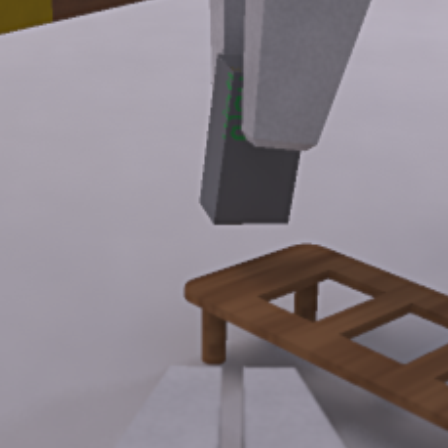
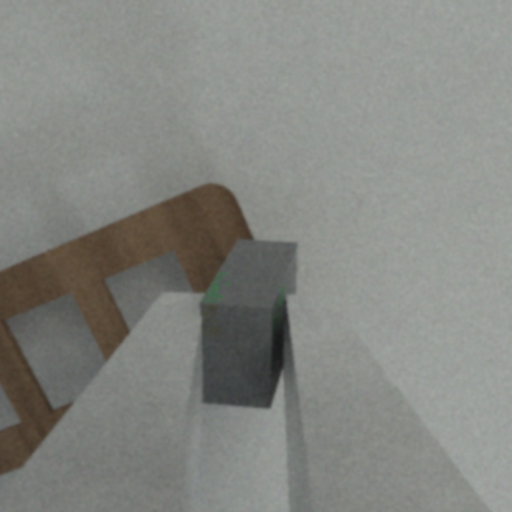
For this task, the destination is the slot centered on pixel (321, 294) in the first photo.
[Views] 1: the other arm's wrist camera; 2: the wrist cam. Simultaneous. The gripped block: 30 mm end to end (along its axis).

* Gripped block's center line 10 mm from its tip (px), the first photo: [250, 165]
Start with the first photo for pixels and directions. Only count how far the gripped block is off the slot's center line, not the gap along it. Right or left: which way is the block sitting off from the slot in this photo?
left
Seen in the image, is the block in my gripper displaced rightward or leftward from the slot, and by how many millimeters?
Leftward, 15.9 mm
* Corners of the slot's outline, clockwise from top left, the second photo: [101, 280], [173, 250], [219, 347], [148, 375]
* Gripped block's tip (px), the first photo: [243, 213]
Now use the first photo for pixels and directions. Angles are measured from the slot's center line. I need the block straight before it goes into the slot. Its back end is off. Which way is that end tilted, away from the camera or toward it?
Toward the camera.
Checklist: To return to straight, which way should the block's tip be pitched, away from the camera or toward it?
The tip should be pitched 4.2° toward the camera.
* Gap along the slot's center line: 10.1 mm
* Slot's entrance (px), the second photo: [160, 314]
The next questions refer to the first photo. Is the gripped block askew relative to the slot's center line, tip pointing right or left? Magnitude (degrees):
Left, 6.8 deg
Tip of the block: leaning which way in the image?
Left
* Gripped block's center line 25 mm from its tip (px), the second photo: [241, 343]
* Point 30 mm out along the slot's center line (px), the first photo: [331, 138]
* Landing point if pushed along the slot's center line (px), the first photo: [242, 260]
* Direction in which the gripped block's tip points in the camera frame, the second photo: [0.15, -0.37, 0.92]
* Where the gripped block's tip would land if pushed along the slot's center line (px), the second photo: [269, 269]
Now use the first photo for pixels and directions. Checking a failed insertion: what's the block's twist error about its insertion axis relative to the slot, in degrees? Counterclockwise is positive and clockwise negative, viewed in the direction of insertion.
-24.3°
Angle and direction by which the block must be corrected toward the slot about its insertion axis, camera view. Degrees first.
24.3° counterclockwise
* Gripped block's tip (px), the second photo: [267, 284]
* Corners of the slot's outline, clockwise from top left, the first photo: [256, 296], [329, 269], [386, 292], [313, 322]
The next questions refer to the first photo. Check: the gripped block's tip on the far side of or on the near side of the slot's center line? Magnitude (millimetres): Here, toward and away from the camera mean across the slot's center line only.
Far side, 15.2 mm
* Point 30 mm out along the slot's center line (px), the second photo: [130, 373]
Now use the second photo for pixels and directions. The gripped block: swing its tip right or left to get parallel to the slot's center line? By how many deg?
Left, 4.6 deg
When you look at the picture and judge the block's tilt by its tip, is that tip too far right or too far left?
The tip is too far right.
